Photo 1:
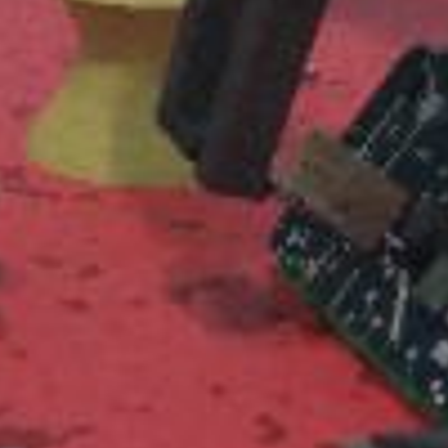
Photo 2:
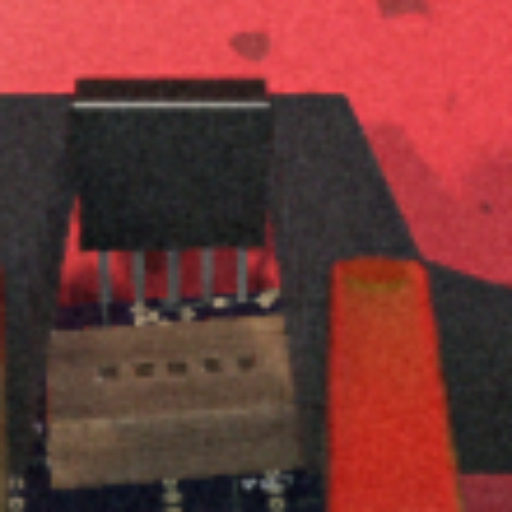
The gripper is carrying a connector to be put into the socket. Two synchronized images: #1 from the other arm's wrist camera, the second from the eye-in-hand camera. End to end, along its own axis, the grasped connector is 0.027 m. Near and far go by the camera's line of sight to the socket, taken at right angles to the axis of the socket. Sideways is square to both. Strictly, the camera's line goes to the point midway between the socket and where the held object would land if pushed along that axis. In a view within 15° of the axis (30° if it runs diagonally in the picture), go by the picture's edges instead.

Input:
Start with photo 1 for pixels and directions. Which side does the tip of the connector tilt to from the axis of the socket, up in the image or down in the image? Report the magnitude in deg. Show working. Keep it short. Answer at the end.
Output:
Tip at (289, 195)
20 mm back along its center line: (206, 144)
If it were straight, that would be at (209, 140)
The difference has a component of 5.7 px down in the image
At about 5.79 px/mm, that's 5.7 / 5.79 = 1.0 mm
Its tail end leans asin(1.0 / 20) = 3° that way, so its tip points up in the image
Answer: up, 3°
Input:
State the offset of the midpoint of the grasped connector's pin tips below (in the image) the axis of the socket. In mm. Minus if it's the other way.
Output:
6.5
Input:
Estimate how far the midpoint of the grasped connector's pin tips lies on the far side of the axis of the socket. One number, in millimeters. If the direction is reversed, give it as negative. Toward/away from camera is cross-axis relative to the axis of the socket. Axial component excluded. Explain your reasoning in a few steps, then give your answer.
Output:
Photo 1: tip at (289, 195), socket at (322, 174)
Photo 2: tip at (173, 299), socket at (177, 366)
Let g be the gap along the axis, d the offset away from photo 1's camera, and s the offset downward in photo 1
s ≈ 6.5 mm
In photo 1 it looks 2.5 mm out along the axis: 0.86 g + 0.52 d - 0.01 s = 2.5
In photo 2 it looks -0.3 mm across the axis (right is positive): 0.99 d - 0.12 s = -0.3
Solving: g = 2.7 mm, d = 0.5 mm
Answer: 0.5
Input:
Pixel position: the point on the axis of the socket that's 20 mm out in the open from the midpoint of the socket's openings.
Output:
(243, 117)
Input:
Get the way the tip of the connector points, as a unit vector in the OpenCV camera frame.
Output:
[0.81, 0.37, 0.46]
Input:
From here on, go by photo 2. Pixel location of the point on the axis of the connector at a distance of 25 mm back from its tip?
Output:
(170, 106)
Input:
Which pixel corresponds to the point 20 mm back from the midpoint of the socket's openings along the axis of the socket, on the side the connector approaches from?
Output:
(175, 222)
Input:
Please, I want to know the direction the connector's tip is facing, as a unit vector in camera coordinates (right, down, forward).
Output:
[0.01, 0.85, 0.52]
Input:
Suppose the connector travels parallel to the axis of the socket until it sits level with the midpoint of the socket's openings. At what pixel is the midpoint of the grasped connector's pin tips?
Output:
(173, 317)
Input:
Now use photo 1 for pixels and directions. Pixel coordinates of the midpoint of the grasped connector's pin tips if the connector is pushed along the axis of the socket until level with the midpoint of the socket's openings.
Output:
(299, 203)
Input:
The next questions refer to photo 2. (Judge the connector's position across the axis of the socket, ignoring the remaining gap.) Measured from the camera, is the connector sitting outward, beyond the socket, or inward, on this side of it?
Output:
Outward
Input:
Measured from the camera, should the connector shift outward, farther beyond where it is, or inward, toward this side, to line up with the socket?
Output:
Inward
